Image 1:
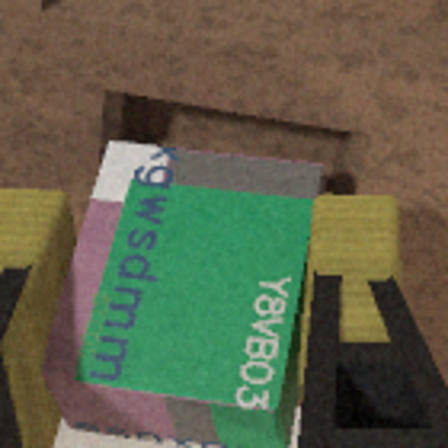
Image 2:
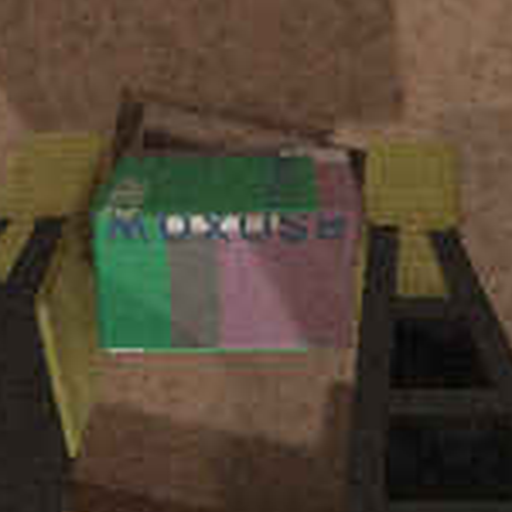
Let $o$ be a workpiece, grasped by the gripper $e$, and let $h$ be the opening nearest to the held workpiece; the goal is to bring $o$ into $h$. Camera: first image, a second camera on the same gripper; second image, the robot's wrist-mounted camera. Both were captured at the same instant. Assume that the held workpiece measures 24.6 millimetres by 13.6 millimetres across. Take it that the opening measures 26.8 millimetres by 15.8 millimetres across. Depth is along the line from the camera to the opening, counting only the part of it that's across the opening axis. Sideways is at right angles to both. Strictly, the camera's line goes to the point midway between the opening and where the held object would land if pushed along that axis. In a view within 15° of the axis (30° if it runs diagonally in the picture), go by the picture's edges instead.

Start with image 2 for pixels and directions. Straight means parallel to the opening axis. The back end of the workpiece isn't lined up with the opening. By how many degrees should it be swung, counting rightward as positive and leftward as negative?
-3°
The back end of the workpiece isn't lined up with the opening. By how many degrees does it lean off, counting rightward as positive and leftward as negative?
+3°
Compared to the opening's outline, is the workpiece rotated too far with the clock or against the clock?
against
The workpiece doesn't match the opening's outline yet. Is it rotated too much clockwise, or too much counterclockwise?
It's rotated too much counterclockwise.
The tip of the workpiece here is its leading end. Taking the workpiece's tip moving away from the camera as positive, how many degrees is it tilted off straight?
4°
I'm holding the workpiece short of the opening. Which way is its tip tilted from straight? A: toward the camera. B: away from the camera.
B
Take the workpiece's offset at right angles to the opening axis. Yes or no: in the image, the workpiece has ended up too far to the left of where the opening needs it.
No
